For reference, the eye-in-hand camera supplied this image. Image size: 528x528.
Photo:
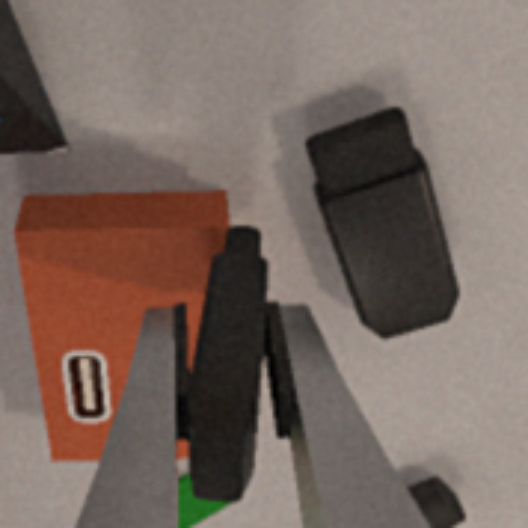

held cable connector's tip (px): (243, 265)
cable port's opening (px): (86, 387)
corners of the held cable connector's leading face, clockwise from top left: (226, 223), (262, 226), (258, 304), (225, 301)
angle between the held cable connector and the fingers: 8.9°
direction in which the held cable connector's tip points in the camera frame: [0.14, -0.59, 0.79]

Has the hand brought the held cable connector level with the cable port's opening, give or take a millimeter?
yes
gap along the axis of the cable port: 0.7 mm
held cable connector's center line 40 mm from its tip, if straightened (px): (265, 431)

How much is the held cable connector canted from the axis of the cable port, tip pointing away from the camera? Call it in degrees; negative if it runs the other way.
-0.9

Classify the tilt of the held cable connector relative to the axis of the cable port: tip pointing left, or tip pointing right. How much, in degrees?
right, 8.7°

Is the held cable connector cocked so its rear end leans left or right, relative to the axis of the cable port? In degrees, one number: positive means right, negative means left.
-8.7

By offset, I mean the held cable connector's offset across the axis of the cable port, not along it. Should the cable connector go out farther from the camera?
Yes

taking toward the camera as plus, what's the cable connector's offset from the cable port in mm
+31.7 mm

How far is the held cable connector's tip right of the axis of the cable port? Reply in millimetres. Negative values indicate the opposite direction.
29.9
